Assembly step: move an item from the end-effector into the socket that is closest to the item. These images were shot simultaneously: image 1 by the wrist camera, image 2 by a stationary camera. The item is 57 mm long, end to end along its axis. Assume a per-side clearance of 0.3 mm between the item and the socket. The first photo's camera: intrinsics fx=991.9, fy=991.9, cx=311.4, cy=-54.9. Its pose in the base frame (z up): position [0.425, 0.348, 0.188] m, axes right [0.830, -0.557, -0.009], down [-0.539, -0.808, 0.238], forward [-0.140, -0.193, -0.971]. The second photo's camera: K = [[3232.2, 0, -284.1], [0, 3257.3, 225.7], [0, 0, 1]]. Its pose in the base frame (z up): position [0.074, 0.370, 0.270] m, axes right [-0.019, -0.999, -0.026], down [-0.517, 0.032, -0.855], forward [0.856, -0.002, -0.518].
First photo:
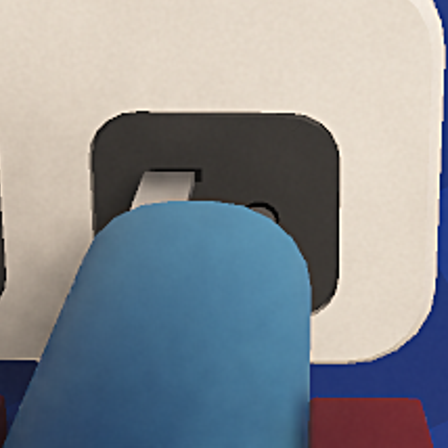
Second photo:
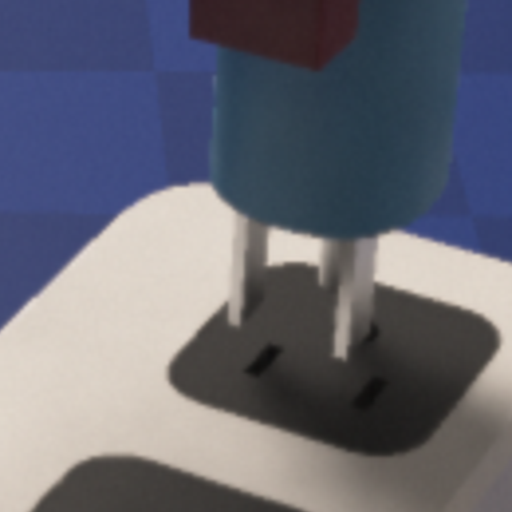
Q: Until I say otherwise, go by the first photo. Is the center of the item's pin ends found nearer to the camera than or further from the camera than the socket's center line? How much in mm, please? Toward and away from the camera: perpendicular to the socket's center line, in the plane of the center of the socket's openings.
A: nearer, 3 mm

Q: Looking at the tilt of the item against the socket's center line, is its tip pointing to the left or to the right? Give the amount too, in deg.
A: 0°

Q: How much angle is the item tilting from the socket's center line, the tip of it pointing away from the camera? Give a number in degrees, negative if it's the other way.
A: 0

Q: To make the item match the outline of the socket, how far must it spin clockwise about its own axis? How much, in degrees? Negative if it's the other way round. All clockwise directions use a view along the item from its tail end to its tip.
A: 0
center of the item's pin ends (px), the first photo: (211, 221)
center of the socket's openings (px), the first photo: (215, 219)
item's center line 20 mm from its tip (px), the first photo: (191, 315)
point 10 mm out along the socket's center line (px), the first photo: (207, 260)
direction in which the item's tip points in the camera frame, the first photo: [0.01, -0.24, 0.97]
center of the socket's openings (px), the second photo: (335, 354)
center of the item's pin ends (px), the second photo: (317, 308)
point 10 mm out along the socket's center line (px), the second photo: (341, 279)
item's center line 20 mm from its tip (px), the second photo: (330, 153)
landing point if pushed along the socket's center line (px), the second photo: (314, 348)
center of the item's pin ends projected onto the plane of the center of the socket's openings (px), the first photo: (215, 201)
